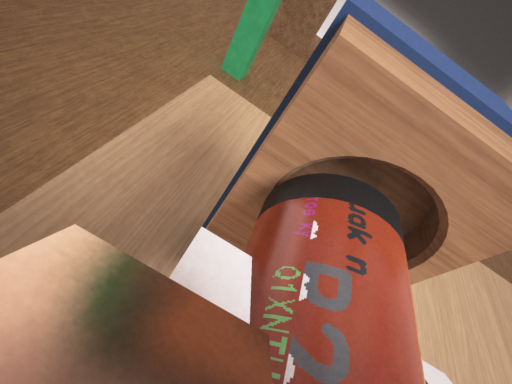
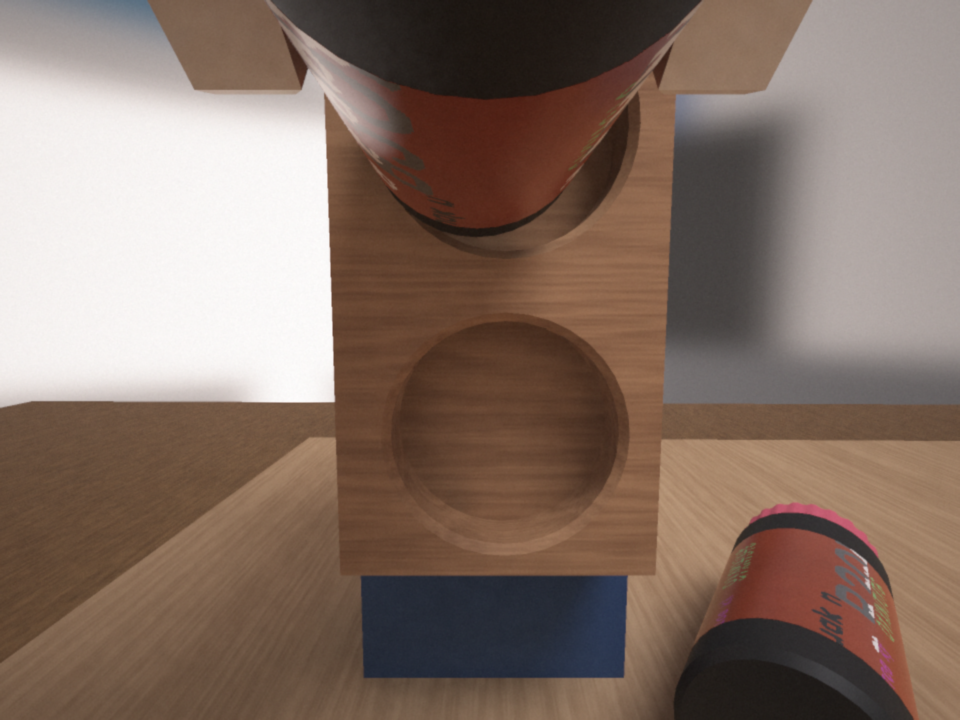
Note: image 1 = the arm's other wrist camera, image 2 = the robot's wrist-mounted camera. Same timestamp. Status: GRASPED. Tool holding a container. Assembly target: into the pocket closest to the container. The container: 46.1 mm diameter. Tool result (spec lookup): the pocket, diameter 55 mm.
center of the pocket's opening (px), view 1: (346, 227)
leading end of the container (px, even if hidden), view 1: (326, 223)
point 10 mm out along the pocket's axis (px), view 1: (344, 249)
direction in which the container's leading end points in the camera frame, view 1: [0.29, -0.63, 0.72]
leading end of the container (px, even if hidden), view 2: (476, 131)
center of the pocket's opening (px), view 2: (507, 123)
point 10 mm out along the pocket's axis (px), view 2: (509, 104)
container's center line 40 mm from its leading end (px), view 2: (479, 18)
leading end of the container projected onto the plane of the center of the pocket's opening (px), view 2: (476, 133)
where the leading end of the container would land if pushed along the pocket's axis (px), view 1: (326, 219)

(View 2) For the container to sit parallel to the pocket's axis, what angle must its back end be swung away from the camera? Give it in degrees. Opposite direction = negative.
-1.3

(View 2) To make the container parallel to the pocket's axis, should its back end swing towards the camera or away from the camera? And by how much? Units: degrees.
towards, 1.3 degrees

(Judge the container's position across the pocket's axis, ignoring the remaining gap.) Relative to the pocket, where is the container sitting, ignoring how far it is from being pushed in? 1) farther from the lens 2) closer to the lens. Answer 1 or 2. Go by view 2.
2

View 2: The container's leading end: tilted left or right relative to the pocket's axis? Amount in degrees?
left, 1.0 degrees

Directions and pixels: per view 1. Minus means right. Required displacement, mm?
-6.9 mm

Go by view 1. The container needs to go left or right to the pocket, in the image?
Right
